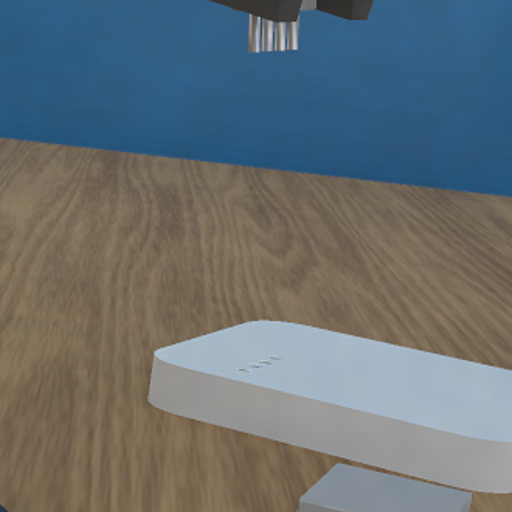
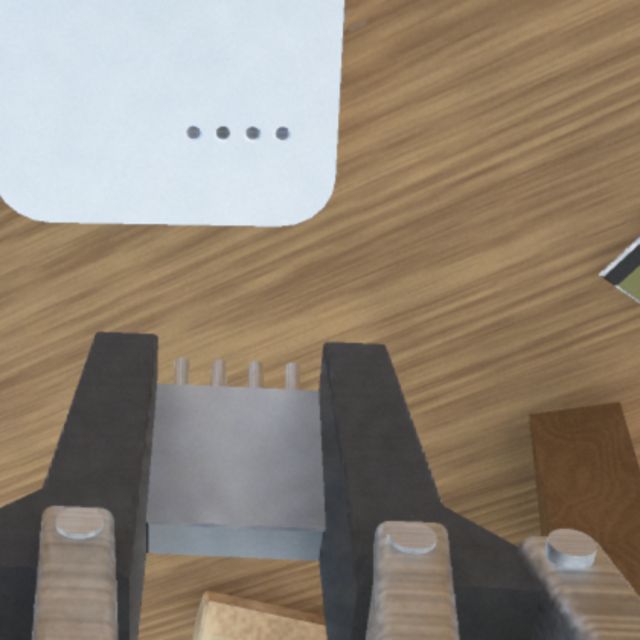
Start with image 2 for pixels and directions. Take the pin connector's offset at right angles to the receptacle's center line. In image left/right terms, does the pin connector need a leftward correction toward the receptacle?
Yes
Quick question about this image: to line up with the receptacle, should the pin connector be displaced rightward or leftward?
It should be displaced leftward.
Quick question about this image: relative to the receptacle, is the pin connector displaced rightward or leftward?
It's displaced rightward.
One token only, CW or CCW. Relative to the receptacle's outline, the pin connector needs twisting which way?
CCW
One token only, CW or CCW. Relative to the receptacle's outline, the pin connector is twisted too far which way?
CW
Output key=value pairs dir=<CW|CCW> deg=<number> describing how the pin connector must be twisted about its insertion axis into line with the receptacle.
dir=CCW deg=4
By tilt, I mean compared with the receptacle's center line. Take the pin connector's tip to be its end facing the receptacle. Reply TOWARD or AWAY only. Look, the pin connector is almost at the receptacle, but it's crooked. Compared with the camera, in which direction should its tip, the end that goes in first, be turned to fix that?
AWAY
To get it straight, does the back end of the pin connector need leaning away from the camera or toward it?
Toward the camera
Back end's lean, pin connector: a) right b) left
a
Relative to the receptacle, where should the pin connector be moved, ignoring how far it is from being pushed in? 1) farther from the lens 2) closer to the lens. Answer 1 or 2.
2
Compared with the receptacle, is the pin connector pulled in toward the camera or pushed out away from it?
Pushed out
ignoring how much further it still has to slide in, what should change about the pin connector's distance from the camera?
make it closer
